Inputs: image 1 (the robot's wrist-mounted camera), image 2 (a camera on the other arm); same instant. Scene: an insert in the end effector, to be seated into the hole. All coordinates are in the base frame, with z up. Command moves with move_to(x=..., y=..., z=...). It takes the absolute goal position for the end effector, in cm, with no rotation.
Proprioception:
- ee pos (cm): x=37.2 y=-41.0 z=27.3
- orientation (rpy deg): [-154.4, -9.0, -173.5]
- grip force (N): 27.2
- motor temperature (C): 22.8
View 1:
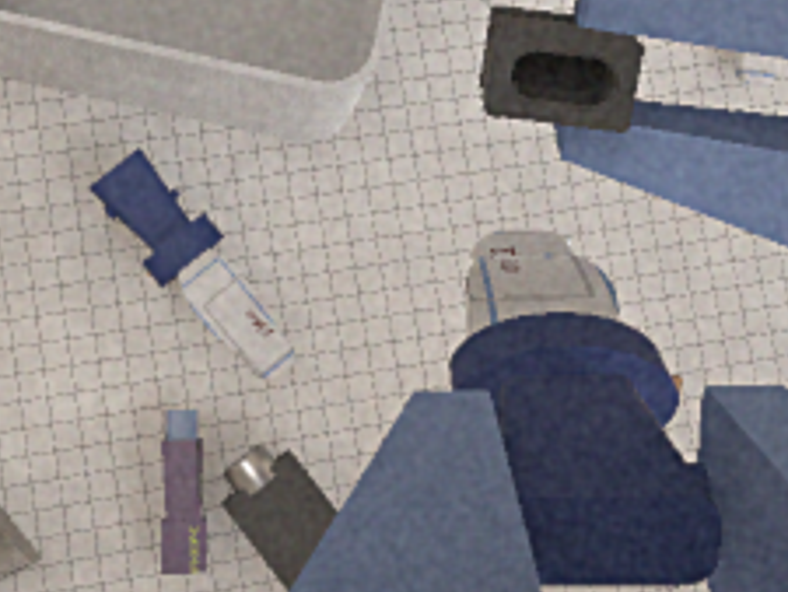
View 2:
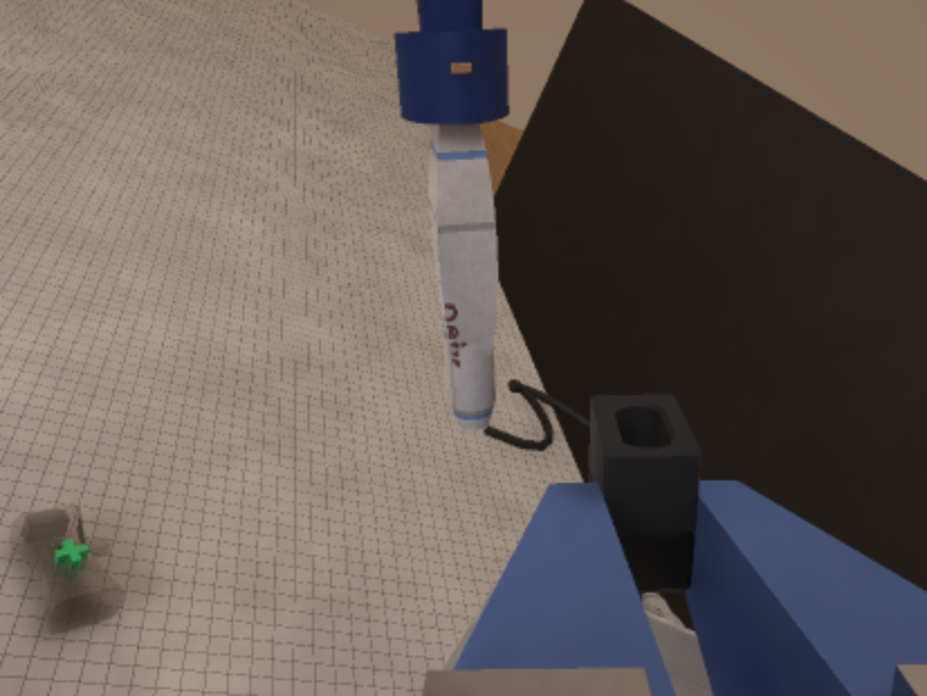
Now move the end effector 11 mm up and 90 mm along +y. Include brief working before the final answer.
Now at x=37.2 y=-41.0 z=27.3
Move by x=0.0 y=9.0 z=1.1
x: 37.2 + 0.0 = 37.2
y: -41.0 + 9.0 = -32.0
z: 27.3 + 1.1 = 28.4
Final answer: move_to(x=37.2, y=-32.0, z=28.4)
